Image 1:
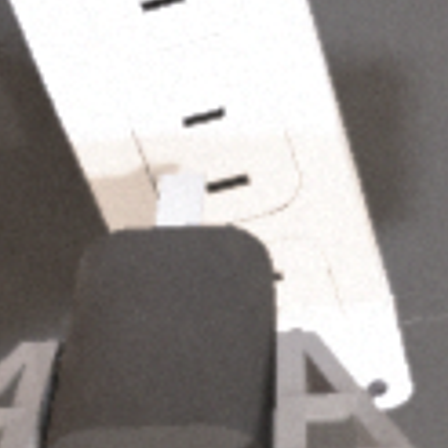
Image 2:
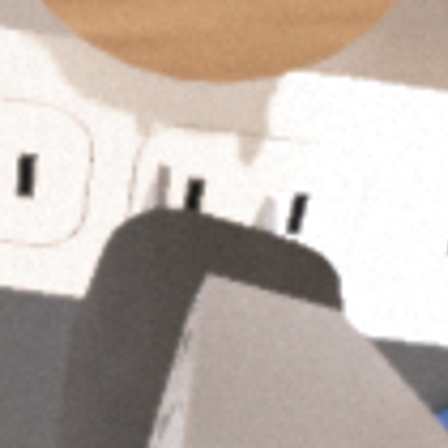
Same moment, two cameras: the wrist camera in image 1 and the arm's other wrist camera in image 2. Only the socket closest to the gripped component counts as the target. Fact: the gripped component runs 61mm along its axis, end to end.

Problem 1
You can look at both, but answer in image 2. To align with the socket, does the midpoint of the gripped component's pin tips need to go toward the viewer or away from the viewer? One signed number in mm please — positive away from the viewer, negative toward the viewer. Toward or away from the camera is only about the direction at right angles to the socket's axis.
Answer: 6.4
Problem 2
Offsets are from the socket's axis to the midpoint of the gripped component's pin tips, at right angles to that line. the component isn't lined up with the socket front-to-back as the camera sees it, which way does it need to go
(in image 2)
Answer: back, away from the camera
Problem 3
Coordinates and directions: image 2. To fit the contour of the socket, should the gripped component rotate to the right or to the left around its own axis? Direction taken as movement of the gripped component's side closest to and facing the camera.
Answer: Left
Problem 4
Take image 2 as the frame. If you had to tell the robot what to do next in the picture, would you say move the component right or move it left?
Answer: I'd say move it right.
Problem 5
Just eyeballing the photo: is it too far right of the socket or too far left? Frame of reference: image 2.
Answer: It's too far left.
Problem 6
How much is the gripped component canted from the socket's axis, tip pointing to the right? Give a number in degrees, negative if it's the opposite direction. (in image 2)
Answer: -0.8
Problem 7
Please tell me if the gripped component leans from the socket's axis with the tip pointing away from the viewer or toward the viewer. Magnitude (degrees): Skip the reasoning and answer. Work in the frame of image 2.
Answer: Away, 3.3 degrees
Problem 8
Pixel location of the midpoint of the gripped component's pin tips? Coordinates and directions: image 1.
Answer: (189, 211)
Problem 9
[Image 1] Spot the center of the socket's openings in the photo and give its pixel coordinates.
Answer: (216, 151)
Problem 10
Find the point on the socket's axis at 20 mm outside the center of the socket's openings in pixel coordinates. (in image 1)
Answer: (218, 228)
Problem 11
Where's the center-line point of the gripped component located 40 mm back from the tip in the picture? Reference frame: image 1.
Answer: (172, 396)
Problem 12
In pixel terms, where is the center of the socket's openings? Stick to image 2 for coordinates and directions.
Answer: (245, 206)
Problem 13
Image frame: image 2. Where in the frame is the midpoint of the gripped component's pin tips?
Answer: (209, 199)
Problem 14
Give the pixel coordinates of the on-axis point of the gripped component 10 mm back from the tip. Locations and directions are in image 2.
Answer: (206, 254)
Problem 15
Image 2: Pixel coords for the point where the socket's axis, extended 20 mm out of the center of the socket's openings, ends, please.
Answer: (241, 324)
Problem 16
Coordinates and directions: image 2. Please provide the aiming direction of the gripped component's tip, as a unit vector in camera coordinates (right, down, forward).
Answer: [-0.08, -0.56, 0.83]
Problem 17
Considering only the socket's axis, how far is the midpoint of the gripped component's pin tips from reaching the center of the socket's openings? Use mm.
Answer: 6.6 mm
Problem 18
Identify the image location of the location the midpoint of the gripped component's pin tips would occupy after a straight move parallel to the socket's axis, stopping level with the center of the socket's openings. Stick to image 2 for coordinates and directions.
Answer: (211, 163)
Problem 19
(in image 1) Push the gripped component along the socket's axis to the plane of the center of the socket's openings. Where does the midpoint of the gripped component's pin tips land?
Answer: (189, 186)
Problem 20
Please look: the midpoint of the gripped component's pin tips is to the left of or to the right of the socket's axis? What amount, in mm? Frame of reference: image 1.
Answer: Left, 4.3 mm
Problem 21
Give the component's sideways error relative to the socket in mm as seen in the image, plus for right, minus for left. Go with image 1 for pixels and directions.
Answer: -4.3 mm
